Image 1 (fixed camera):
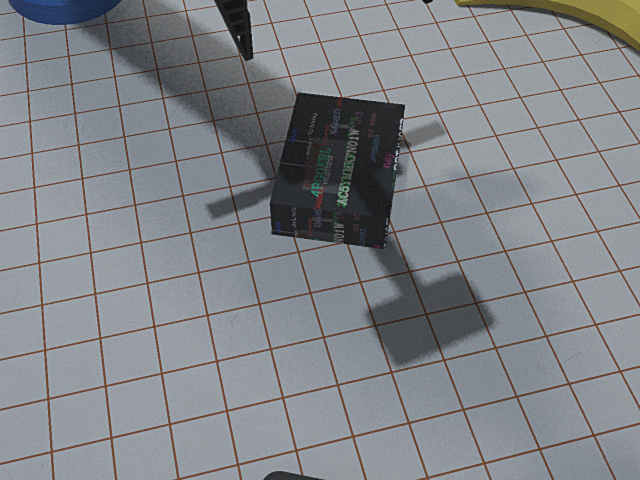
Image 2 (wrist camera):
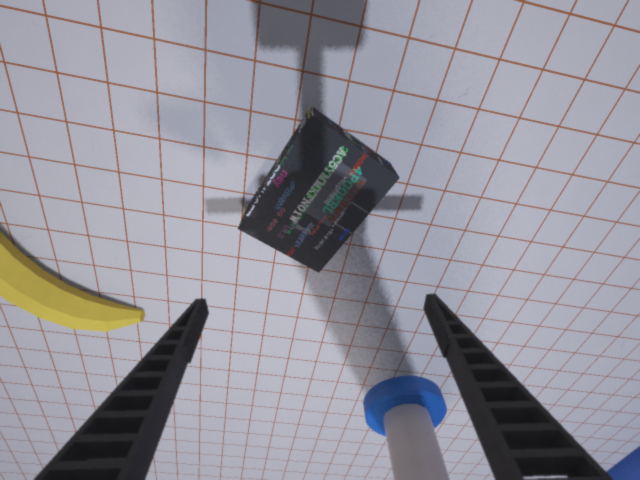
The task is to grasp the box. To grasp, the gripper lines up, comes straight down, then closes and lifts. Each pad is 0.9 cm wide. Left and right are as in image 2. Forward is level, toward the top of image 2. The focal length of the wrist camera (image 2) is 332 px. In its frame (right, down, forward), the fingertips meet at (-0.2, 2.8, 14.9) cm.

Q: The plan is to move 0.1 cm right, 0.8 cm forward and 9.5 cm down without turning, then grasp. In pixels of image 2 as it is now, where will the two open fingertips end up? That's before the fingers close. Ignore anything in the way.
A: (244, 199) and (387, 197)

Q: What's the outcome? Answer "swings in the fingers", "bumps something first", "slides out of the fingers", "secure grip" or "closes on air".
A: secure grip

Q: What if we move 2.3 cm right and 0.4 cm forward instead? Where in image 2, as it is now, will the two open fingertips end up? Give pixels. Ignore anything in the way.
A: (257, 298) and (476, 294)

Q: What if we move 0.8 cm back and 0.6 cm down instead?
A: (214, 310) and (417, 306)

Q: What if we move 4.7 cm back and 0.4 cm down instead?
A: (225, 366) and (407, 362)

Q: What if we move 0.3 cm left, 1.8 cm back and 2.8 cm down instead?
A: (220, 295) and (398, 291)
